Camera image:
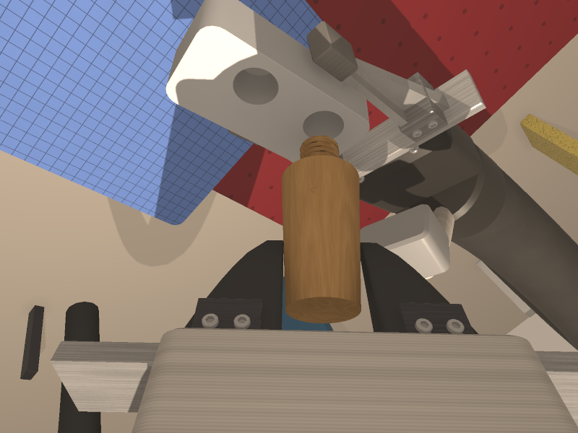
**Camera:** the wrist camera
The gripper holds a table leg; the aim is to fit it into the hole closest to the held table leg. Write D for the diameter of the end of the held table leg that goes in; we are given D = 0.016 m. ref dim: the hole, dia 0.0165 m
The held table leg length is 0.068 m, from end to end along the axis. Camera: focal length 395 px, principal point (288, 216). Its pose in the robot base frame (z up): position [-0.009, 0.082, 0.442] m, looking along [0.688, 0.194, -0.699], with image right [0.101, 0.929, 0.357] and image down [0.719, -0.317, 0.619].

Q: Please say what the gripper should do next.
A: Move the table leg 1.9 mm right and 5.4 mm to the near side. Then push it straight in.
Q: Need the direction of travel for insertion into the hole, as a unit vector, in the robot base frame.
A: [-0.23, 0.39, -0.89]
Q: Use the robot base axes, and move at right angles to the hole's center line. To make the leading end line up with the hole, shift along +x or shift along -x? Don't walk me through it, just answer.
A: -x
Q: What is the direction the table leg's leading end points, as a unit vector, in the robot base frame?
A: [-0.22, 0.39, -0.89]
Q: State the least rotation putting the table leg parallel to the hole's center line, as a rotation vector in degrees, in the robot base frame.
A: [0, 1, 0]
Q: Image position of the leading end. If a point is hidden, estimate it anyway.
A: (319, 148)
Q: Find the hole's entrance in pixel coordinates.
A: (323, 126)
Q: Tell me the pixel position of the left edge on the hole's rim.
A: (302, 127)
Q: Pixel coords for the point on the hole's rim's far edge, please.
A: (323, 140)
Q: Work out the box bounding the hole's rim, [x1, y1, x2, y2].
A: [302, 110, 343, 140]
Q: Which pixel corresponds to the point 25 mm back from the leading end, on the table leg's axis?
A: (320, 198)
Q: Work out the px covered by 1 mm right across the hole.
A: 2.5
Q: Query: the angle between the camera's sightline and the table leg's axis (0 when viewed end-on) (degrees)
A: 47
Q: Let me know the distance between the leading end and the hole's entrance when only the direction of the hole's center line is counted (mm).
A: 6.7
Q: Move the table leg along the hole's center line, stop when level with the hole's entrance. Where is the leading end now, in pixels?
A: (319, 136)
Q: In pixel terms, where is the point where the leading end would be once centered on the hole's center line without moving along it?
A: (323, 138)
